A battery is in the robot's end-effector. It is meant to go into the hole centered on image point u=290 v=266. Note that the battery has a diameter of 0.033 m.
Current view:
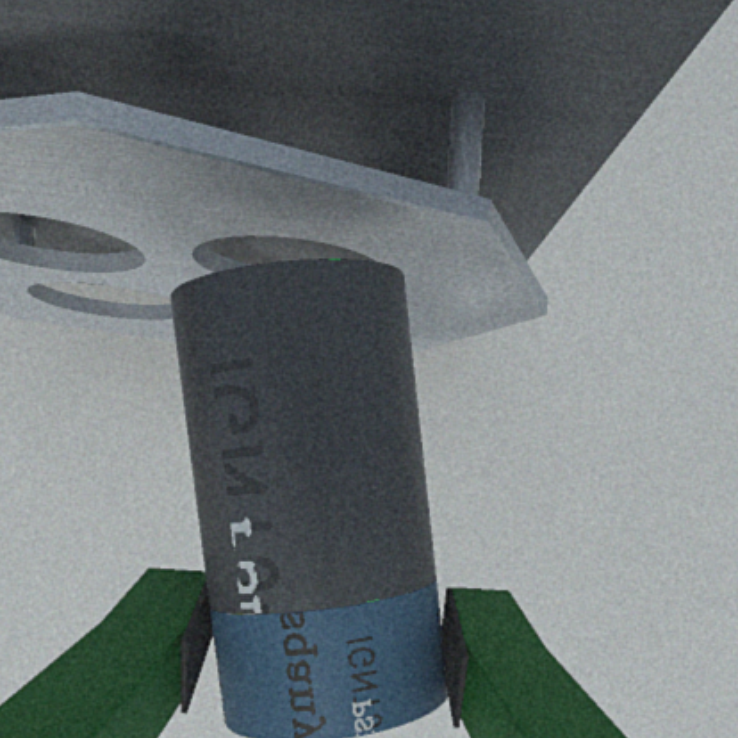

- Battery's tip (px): (288, 286)
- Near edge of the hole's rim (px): (292, 237)
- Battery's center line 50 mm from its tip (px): (329, 631)
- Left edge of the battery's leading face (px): (170, 296)
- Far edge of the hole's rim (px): (288, 289)
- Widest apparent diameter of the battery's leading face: 235 px
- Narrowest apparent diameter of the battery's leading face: 48 px
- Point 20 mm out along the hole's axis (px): (282, 381)
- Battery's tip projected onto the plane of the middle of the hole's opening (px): (293, 213)
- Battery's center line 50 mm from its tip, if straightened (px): (264, 636)
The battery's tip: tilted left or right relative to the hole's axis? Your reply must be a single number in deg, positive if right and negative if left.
-11
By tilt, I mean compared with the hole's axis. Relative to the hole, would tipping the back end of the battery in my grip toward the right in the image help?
No
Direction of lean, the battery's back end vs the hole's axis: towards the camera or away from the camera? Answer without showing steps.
Away
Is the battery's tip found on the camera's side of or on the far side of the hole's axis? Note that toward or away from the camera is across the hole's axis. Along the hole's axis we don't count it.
Camera's side
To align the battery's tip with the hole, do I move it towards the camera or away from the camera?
Away
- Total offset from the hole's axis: 0.0283 m
